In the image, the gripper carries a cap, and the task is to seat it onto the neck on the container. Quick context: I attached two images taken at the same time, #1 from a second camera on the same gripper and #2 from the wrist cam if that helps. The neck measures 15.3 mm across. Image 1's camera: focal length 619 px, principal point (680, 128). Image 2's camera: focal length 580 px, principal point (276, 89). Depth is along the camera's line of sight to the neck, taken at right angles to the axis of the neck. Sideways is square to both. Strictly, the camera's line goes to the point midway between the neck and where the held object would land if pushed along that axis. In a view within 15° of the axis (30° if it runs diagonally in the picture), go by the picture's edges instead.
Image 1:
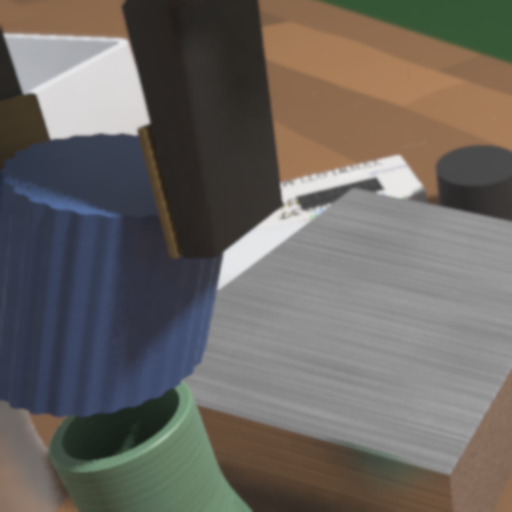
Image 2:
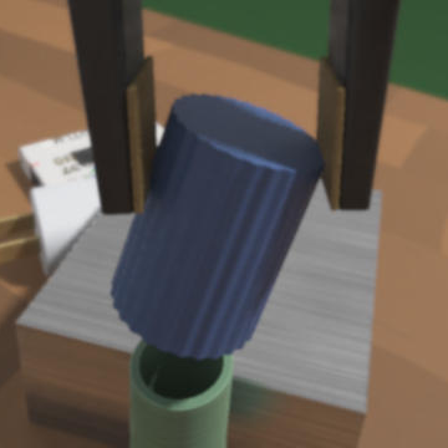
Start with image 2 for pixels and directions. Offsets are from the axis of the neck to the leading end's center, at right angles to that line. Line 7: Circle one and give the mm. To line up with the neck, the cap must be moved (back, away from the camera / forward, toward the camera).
Forward, toward the camera, 1.2 mm
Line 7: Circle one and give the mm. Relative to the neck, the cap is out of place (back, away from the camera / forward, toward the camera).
Back, away from the camera, 1.2 mm
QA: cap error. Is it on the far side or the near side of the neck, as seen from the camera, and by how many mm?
Far side, 1.2 mm
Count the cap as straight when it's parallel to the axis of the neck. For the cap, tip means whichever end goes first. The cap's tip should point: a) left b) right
b
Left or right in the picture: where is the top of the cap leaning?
Right
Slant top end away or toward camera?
toward
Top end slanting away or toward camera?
away
